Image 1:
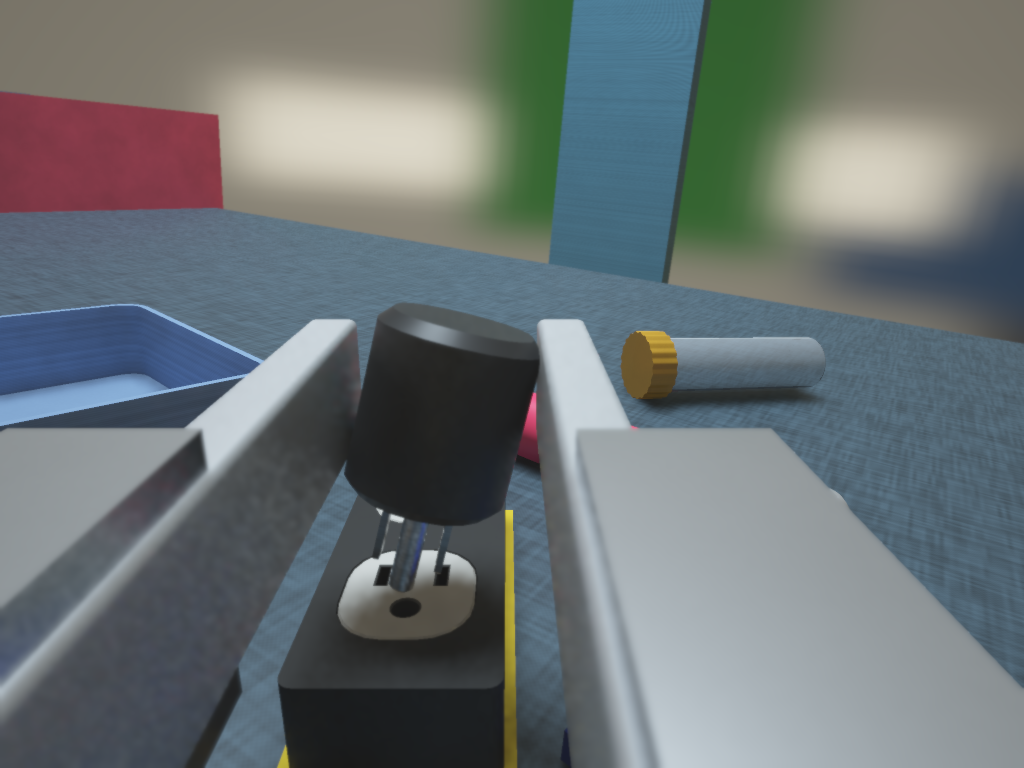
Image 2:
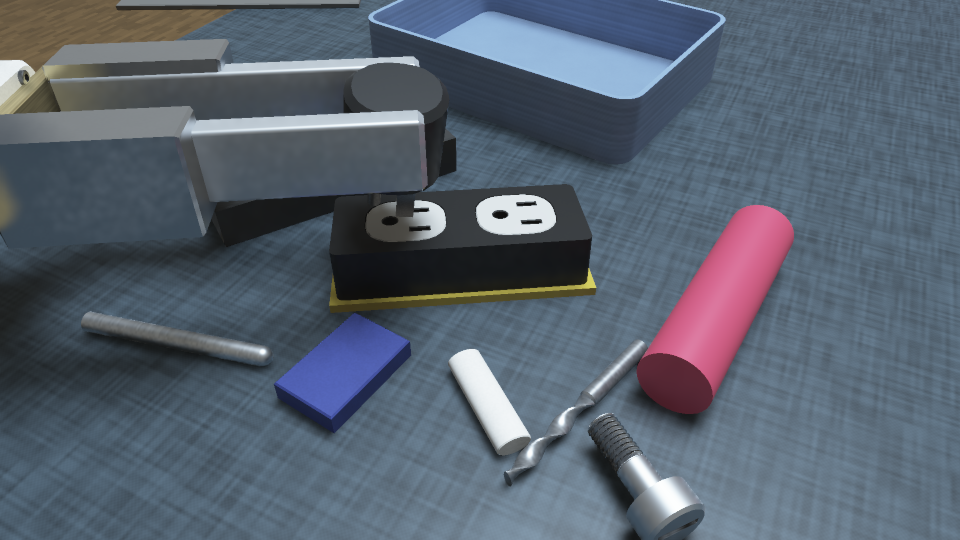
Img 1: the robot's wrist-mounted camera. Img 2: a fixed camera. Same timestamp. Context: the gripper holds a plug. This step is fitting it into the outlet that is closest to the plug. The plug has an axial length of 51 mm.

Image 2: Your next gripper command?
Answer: Tilt the plug's rear end 7° to the left and 14° further from the camera, pivoting on its tip. Move the plug 5 mm to the right. Then push it straight in.
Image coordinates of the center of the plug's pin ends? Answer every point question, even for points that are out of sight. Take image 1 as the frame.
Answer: (404, 572)
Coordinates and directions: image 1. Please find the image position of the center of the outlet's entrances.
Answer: (409, 589)
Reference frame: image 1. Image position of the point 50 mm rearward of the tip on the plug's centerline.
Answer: (463, 328)
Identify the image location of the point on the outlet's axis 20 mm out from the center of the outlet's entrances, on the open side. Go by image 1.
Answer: (405, 504)
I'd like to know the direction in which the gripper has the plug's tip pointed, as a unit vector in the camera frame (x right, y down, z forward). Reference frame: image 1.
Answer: [-0.24, 0.95, 0.18]
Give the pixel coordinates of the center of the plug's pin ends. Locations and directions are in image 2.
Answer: (390, 202)
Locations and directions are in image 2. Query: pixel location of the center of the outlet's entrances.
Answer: (405, 219)
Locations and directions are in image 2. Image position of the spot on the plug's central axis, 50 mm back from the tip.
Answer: (397, 91)
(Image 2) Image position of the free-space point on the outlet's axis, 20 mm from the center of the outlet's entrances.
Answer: (401, 173)
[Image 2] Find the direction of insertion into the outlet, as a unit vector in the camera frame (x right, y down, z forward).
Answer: [0.00, 0.80, 0.61]
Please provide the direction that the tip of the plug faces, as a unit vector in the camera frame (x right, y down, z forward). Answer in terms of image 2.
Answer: [-0.14, 0.63, 0.77]
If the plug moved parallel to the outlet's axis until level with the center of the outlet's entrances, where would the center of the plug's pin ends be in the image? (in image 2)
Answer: (391, 220)
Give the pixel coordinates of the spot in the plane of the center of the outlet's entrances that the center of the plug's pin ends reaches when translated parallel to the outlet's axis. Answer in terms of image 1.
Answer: (406, 605)
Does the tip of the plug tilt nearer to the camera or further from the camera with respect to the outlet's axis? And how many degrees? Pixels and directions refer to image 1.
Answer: nearer, 5°
